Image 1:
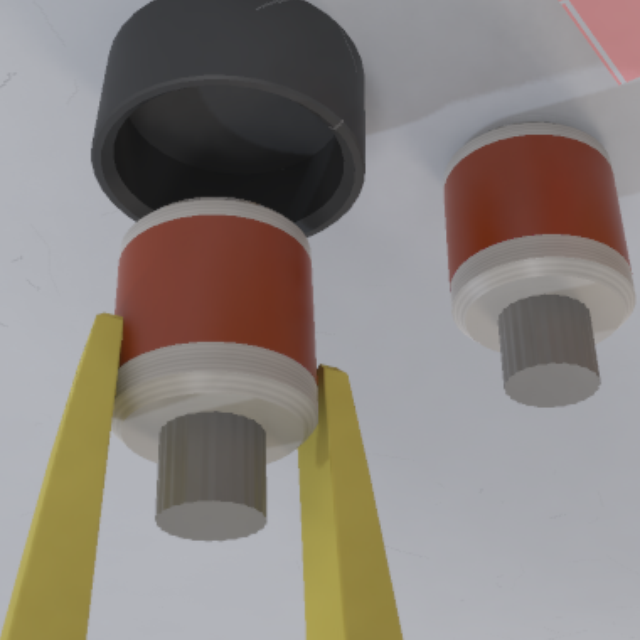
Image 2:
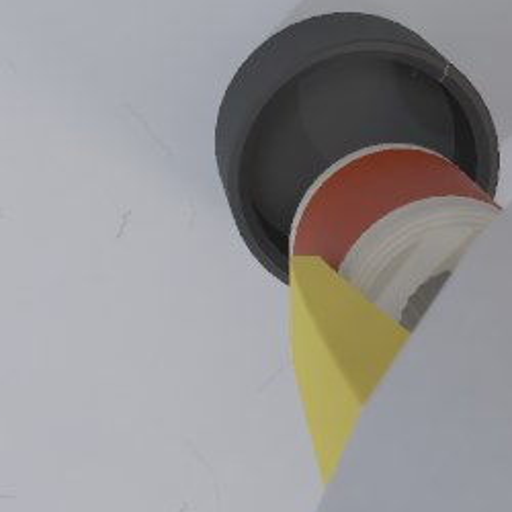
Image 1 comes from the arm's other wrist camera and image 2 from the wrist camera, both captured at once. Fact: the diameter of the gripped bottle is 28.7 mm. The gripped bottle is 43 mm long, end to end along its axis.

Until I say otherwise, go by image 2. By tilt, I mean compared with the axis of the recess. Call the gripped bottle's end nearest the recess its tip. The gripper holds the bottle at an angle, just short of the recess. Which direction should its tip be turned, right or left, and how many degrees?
Right, 4 degrees
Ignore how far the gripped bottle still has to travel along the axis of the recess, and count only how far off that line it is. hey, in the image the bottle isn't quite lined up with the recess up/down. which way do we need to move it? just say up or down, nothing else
up
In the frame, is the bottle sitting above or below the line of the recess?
Below
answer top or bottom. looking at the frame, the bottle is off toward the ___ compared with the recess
bottom
